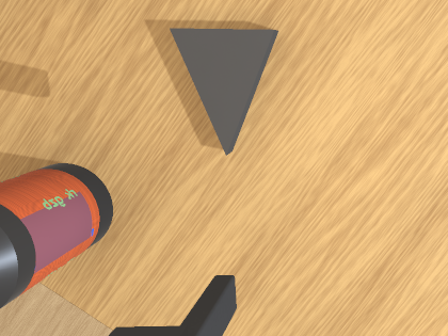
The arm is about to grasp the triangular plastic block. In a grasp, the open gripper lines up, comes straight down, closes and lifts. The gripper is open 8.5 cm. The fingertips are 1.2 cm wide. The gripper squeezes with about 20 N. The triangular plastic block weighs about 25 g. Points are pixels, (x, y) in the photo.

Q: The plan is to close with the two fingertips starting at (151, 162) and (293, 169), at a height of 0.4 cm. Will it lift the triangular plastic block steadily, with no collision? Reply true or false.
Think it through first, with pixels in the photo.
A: Way in: clear.
Between the pads: nothing. They close 0.2 cm to the side of it.
Answer: false
